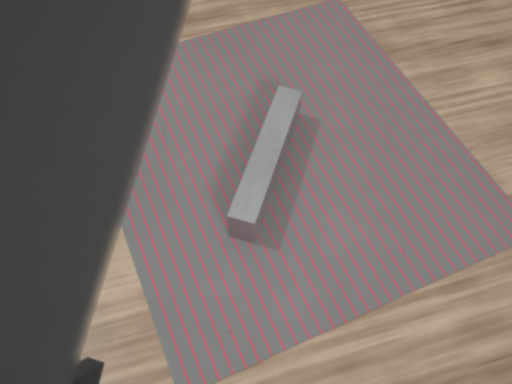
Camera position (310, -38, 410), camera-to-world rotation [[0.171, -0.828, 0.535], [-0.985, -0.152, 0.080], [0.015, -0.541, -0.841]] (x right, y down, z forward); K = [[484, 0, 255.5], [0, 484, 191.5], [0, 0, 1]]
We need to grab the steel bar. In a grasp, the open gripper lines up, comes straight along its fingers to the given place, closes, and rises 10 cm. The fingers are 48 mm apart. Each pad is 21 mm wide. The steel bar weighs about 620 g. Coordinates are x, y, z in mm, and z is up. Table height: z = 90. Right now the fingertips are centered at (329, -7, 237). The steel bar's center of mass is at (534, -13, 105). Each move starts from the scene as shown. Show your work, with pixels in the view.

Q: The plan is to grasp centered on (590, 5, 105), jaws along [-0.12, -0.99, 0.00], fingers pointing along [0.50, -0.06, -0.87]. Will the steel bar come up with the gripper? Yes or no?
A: Open fingertips: (230, 98) and (284, 110)
Their height above the table: 15 mm
Way in: a finger hits the steel bar at (286, 118).
Answer: No

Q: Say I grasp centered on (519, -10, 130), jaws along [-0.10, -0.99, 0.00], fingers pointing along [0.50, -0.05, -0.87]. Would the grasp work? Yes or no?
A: Open fingertips: (229, 148) and (294, 163)
Their height above the table: 40 mm
Way in: clear.
Between the pads: nothing. They close 5 mm short of it.
Answer: No
